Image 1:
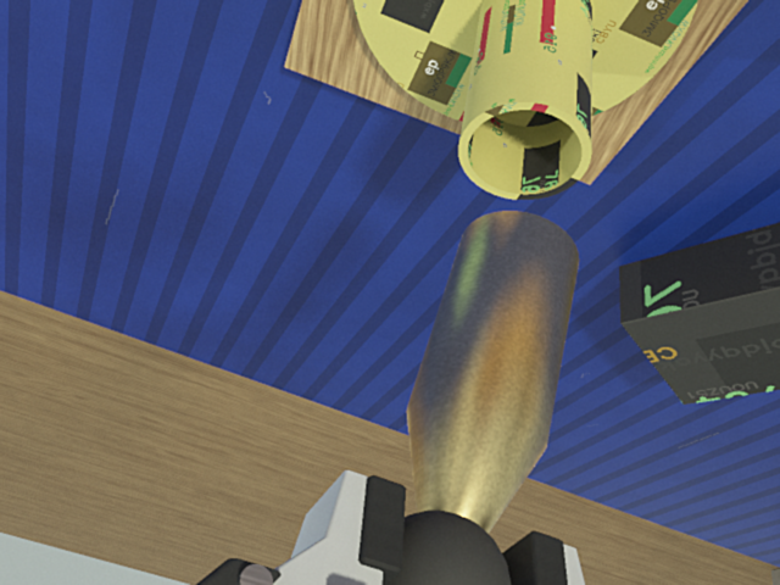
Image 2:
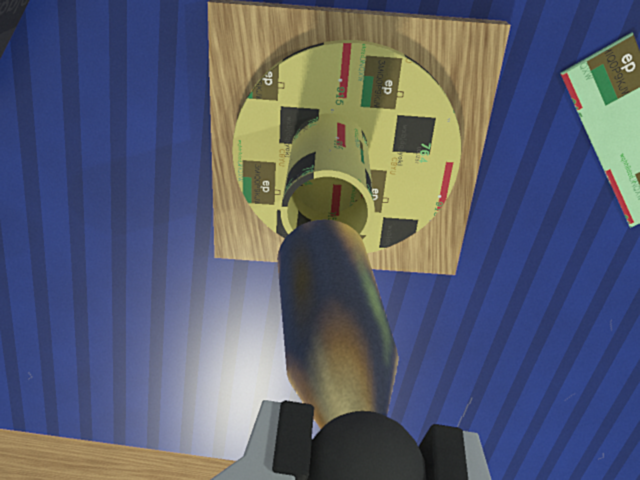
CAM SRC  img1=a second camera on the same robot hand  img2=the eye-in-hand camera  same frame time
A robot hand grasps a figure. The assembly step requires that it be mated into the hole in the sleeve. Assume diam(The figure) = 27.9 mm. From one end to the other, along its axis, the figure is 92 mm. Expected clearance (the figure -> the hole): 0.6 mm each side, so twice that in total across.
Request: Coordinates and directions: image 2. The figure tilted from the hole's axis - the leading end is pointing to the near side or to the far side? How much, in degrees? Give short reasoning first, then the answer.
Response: If it were straight, the figure would be seen about 33° from end-on
It's seen about 34° from end-on
Its back end leans 34 - 33 = 1° to the far side, so its leading end points to the near side
Answer: Near side, 1°

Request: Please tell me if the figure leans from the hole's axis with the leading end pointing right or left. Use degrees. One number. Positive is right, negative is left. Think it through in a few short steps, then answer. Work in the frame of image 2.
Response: Leading end at (321, 257)
50 mm back along its center line: (343, 371)
If it were straight, that would be at (316, 368)
The difference has a component of 27.4 px right
At about 4.12 px/mm, that's 27.4 / 4.12 = 6.7 mm
Its back end leans asin(6.7 / 50) = 8° that way, so its leading end points left
Answer: -8

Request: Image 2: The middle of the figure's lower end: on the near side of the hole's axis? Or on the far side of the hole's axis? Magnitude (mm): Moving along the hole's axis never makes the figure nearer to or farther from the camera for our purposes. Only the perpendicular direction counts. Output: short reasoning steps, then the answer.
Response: Image 2: leading end at (321, 257), hole at (327, 213)
Image 1: leading end at (518, 253), hole at (523, 154)
Let g be the gap along the axis, d the offset away from image 2's camera, and s the offset to the right in image 2
s ≈ -1.4 mm
In image 2 it looks 13.8 mm out along the axis: 0.48 g + 0.88 d + 0.01 s = 13.8
In image 1 it looks 22.8 mm out along the axis: 0.68 g - 0.68 d - 0.27 s = 22.8
Solving: g = 31.5 mm, d = -1.5 mm
Answer: Near side, 1.5 mm

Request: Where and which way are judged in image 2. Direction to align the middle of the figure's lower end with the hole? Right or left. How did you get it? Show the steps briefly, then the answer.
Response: Leading end at (321, 257), hole at (327, 213)
Gap along the axis ≈ 31.5 mm
Pushed straight in, it lands at (323, 209)
Its miss has a component of 3.9 px left
Scale that way ≈ 2.79 px/mm
Offset = 3.9 / 2.79 = 1.4 mm
Answer: Right
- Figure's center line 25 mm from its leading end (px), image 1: (498, 336)
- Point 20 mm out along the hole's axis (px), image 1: (518, 211)
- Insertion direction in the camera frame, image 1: [0.16, -0.80, 0.58]
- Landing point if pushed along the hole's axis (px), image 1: (526, 159)

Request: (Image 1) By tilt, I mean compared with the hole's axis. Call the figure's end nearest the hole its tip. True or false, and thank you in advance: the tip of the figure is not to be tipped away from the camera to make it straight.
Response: True

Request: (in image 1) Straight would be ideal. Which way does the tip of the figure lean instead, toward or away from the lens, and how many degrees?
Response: Away from the lens, 4°
